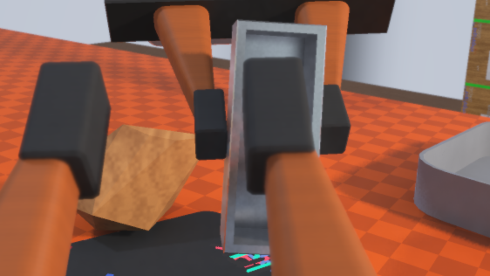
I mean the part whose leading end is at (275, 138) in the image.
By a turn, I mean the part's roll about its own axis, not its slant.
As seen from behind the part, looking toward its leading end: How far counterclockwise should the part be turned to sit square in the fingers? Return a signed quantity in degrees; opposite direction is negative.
-6
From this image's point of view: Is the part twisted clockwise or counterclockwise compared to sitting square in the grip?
Clockwise
